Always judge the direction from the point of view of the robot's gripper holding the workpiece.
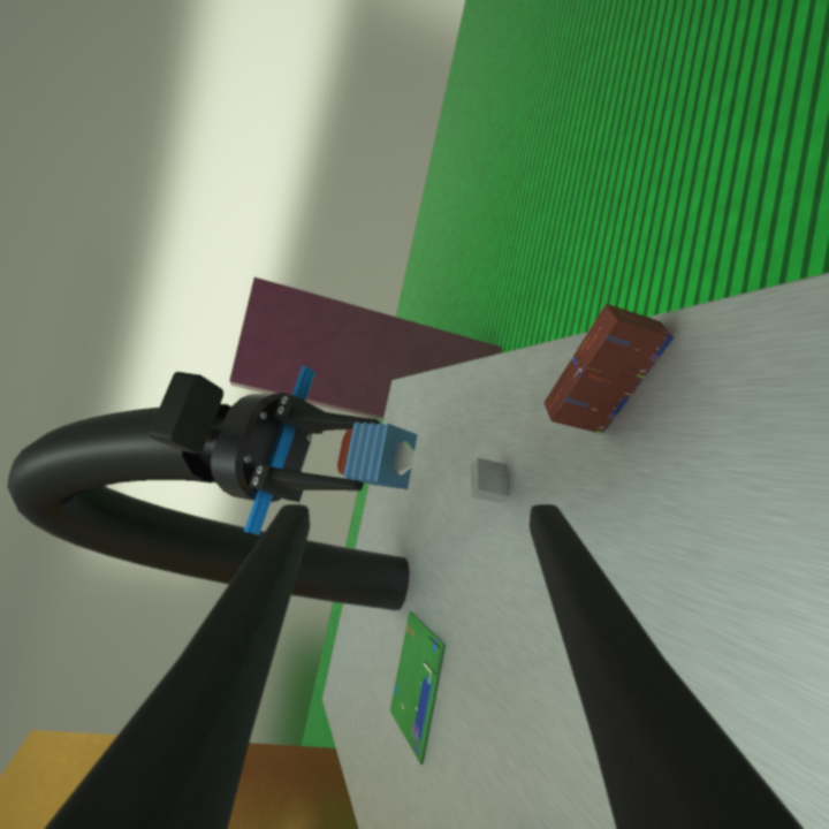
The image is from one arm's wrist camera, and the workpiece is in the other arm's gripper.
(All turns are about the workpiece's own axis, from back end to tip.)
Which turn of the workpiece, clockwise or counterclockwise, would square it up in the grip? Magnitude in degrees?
8° counterclockwise
